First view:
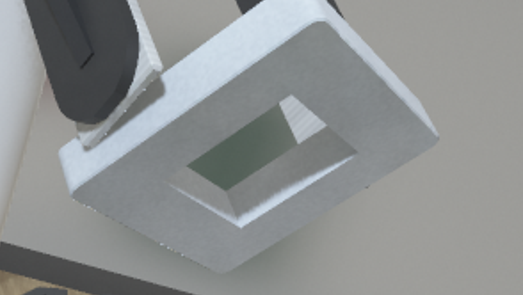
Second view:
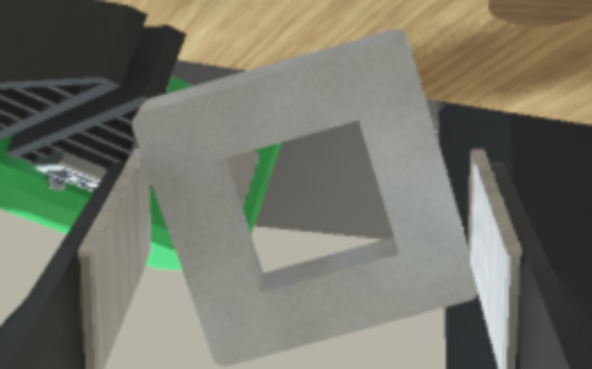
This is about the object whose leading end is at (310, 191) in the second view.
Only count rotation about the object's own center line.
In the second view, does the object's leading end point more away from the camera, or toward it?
away
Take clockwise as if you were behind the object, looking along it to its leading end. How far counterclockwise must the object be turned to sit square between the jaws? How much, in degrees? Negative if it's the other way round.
-17
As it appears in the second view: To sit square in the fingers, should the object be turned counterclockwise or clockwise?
clockwise
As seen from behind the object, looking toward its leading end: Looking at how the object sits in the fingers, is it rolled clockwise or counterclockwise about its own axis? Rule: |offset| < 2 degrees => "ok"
counterclockwise
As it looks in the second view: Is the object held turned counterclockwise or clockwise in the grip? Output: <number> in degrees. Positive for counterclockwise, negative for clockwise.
17
